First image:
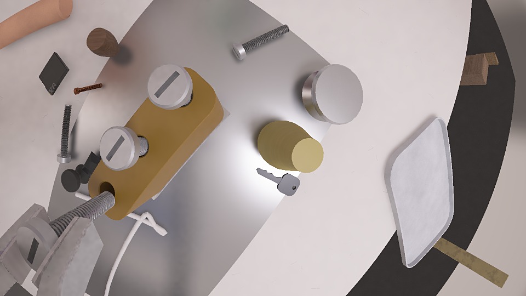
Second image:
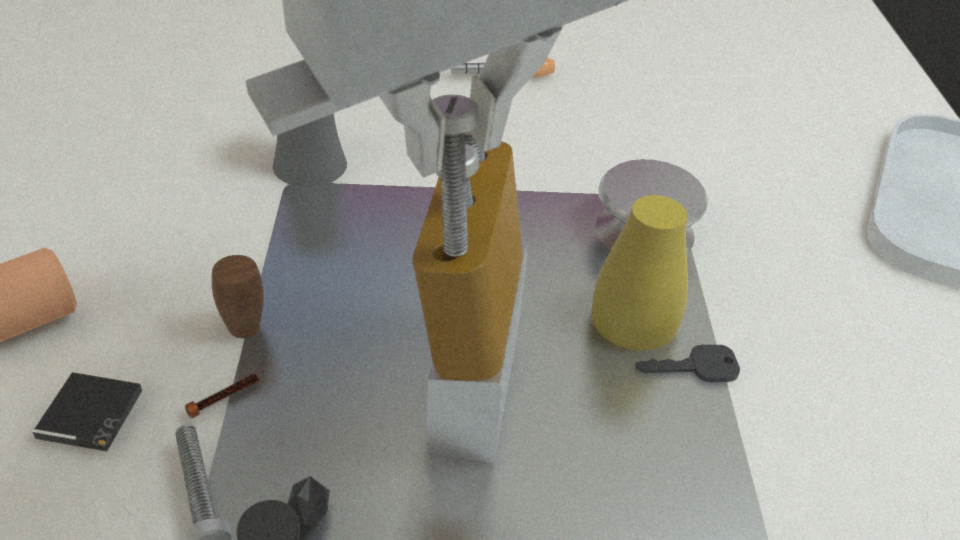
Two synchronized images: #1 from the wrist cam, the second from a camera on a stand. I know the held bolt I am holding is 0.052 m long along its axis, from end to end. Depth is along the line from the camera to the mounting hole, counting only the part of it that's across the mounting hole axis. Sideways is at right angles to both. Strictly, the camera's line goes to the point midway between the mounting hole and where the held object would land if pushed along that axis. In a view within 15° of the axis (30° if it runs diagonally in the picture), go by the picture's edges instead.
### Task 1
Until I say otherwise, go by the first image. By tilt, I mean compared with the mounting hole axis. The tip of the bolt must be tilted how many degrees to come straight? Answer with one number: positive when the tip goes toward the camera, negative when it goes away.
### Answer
+6°
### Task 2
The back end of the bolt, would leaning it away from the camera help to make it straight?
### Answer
Yes
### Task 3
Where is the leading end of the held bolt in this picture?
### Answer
(108, 199)
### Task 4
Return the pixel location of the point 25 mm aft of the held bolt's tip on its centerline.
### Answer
(80, 218)
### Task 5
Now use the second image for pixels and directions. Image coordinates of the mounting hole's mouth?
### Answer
(447, 251)
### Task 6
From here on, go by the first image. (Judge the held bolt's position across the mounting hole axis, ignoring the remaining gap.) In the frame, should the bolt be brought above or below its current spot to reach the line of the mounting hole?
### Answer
Above
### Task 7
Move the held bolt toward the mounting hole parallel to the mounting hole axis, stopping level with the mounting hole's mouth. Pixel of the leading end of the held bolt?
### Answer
(110, 198)
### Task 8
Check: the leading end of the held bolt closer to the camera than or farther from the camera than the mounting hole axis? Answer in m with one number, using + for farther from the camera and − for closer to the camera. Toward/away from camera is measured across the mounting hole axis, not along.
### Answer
-0.0004
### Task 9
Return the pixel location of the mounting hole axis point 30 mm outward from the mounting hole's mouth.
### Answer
(64, 210)
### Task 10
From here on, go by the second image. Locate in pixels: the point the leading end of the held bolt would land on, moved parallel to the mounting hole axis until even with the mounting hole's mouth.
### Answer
(456, 253)
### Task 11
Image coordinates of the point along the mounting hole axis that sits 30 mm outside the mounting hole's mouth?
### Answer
(434, 176)
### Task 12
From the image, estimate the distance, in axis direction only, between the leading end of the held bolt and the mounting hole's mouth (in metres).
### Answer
0.0018
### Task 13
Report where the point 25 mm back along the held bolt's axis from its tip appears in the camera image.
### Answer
(453, 184)
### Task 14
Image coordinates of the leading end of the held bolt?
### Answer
(455, 249)
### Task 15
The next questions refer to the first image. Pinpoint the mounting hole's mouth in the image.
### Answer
(106, 191)
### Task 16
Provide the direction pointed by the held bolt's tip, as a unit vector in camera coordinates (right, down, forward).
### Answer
[-0.23, -0.06, 0.97]
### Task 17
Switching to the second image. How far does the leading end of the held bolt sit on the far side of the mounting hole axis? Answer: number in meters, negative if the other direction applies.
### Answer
-0.0019
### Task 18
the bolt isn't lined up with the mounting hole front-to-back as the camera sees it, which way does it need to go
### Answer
back, away from the camera
